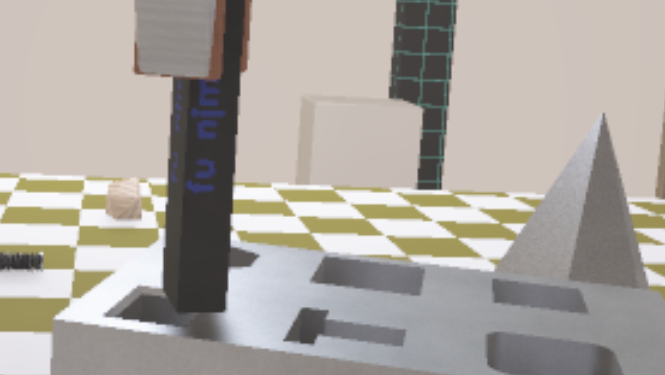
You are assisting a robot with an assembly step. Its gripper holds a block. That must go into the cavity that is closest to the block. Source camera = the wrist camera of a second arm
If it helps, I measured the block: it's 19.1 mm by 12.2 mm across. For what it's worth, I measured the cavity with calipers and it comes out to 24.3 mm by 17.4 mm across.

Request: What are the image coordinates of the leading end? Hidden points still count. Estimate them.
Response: (192, 300)

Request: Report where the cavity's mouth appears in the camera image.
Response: (160, 305)

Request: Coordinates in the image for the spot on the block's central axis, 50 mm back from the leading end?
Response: (204, 99)

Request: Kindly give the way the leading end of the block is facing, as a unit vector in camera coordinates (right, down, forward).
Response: [-0.06, 0.99, 0.11]

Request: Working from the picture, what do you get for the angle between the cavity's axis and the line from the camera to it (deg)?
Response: 72°

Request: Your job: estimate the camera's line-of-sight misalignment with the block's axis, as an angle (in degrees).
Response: 73°

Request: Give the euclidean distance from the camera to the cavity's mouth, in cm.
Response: 25.6 cm

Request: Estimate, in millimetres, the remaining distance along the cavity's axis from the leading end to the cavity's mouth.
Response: 1.7 mm

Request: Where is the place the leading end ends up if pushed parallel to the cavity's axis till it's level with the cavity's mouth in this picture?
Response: (192, 307)

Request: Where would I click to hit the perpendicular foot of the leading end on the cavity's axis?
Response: (160, 298)

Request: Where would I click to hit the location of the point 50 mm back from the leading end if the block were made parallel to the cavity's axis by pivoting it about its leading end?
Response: (205, 99)

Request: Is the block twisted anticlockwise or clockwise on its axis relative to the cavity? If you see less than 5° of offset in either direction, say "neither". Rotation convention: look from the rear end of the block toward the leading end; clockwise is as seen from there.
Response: anticlockwise

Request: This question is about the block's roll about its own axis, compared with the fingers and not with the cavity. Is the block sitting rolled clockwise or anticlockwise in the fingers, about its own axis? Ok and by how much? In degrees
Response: anticlockwise, 28°

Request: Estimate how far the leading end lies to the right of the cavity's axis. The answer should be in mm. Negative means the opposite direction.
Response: 8.0

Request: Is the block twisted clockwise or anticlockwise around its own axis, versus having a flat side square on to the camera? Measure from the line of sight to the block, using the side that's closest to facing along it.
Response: anticlockwise

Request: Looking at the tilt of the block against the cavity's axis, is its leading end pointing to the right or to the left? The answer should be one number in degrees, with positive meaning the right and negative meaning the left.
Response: 0
